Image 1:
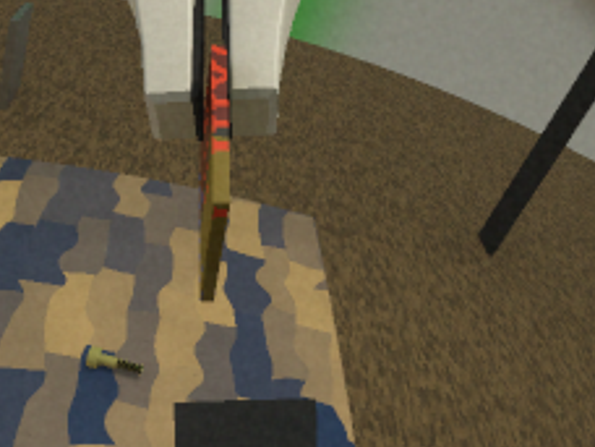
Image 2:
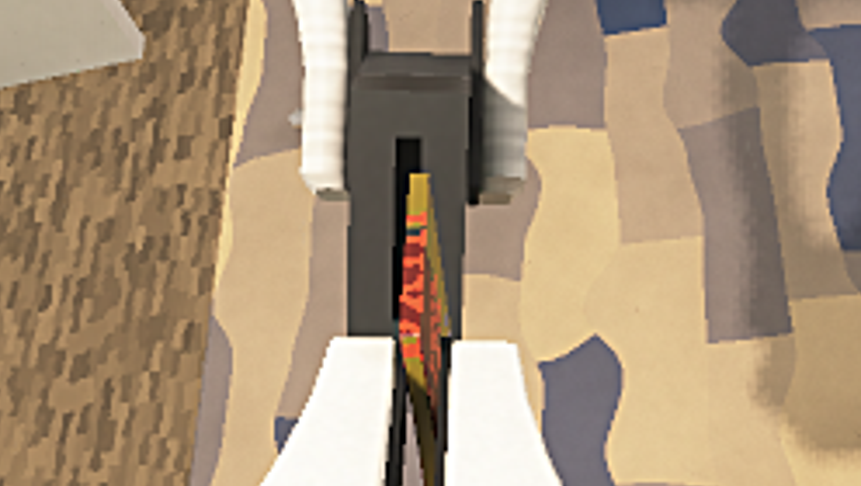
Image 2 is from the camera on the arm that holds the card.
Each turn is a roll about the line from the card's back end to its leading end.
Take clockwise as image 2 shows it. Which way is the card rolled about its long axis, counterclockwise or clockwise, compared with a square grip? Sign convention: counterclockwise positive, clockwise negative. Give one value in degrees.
8
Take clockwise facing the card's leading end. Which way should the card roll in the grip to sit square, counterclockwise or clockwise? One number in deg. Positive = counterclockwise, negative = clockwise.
8
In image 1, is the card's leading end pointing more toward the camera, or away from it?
toward
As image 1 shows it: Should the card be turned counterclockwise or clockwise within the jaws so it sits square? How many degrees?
8° counterclockwise
